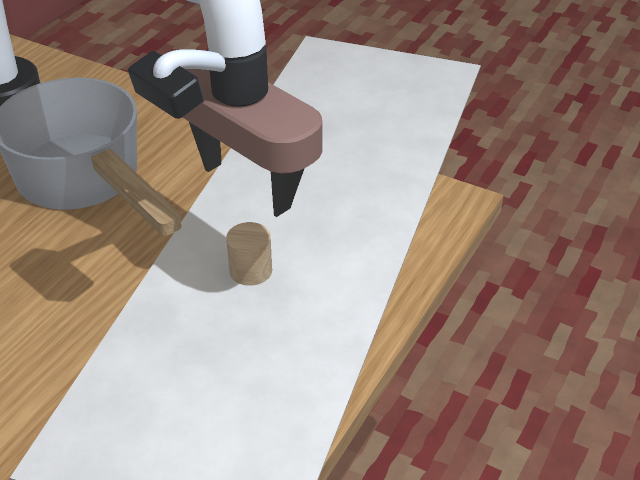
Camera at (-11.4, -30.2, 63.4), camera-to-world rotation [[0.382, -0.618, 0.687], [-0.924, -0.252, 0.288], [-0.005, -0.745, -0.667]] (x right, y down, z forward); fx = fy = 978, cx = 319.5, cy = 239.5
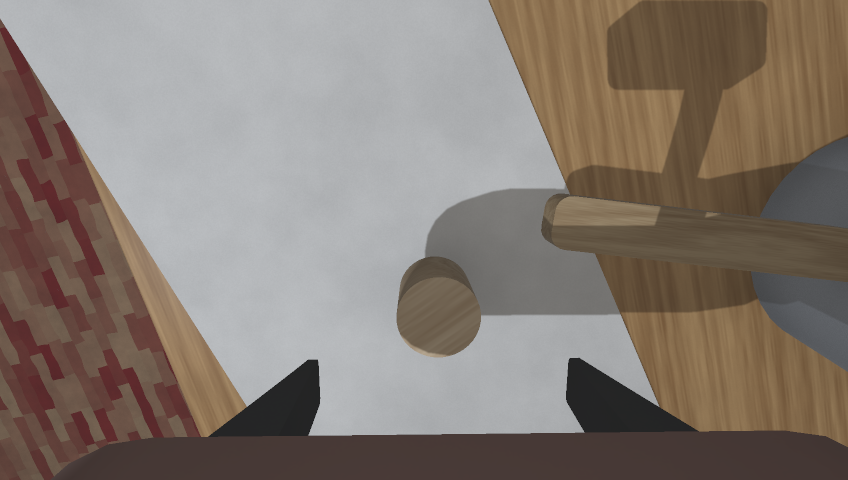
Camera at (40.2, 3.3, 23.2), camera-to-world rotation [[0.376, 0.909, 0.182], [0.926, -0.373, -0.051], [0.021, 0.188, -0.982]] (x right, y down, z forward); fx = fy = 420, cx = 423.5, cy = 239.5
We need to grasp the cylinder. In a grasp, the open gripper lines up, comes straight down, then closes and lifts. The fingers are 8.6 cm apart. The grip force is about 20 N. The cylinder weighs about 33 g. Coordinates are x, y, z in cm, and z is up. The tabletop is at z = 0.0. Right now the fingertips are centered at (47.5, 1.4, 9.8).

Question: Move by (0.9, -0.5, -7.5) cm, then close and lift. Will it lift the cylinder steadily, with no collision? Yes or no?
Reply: Yes

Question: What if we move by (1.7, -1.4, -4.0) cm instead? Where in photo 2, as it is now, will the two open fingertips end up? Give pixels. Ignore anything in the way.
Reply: (326, 378) and (518, 377)

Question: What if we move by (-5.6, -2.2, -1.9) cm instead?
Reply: (213, 246) and (446, 246)
